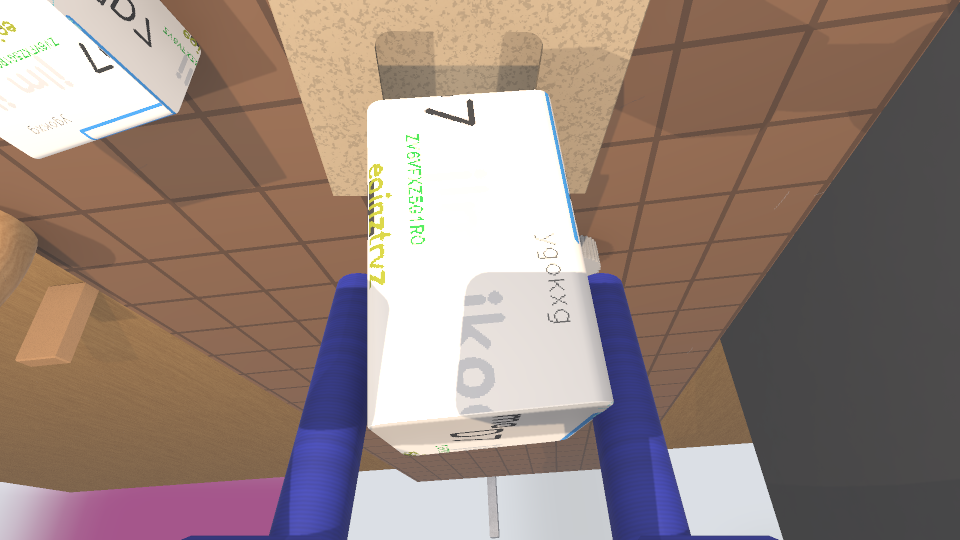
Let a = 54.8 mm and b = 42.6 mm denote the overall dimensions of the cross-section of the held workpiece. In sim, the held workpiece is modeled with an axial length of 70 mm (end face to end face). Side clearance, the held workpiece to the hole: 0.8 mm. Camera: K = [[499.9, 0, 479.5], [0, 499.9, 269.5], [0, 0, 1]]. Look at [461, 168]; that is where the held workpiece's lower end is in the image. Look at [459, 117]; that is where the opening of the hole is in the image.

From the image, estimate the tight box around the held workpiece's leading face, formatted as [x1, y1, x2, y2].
[363, 87, 552, 225]
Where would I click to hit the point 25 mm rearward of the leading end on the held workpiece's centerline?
[470, 248]
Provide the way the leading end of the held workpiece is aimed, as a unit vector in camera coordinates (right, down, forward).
[-0.10, -0.90, 0.43]
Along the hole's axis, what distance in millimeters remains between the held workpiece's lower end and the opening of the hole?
23.1 mm
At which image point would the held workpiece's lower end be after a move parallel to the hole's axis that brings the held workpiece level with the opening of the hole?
[459, 110]
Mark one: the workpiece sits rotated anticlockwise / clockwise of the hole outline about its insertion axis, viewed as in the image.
anticlockwise
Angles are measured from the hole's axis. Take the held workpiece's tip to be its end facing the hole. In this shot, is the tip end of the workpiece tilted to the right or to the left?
It's tilted to the left.
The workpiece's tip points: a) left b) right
a
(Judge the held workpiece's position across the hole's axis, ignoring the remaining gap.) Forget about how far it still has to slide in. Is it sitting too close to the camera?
Yes
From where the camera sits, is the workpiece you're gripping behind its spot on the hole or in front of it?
In front
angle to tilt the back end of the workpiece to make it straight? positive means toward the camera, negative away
+5.5°
